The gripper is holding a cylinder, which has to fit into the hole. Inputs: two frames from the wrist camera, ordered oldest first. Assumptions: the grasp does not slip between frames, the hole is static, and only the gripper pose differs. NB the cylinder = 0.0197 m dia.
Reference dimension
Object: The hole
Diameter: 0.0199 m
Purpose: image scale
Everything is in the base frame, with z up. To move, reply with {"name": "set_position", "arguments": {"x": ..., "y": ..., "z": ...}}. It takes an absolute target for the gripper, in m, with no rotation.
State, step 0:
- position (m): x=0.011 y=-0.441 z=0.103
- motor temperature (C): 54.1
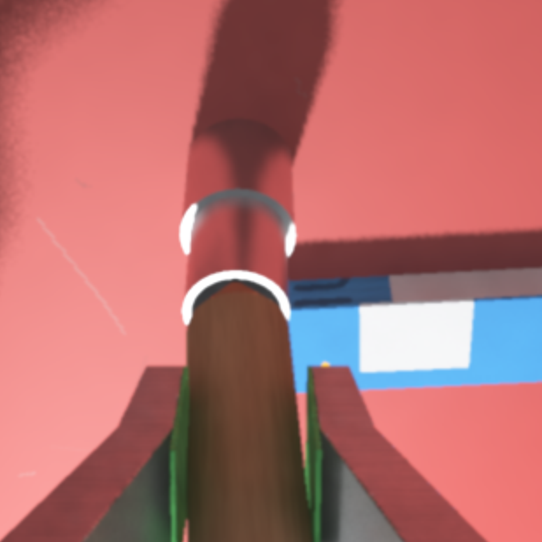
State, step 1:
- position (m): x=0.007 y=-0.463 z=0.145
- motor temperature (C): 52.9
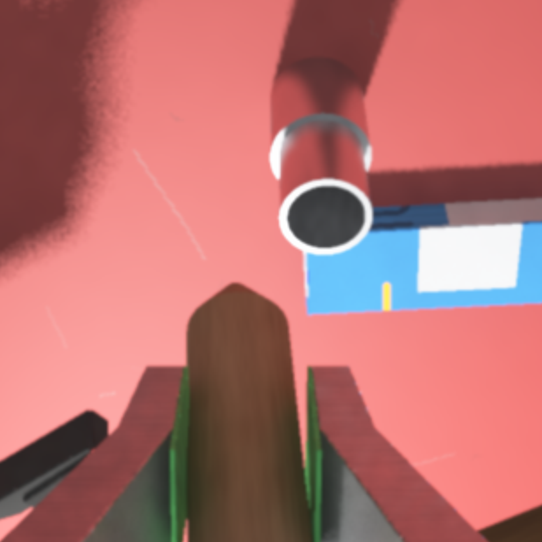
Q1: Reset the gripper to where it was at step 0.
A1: {"name": "set_position", "arguments": {"x": 0.011, "y": -0.441, "z": 0.103}}
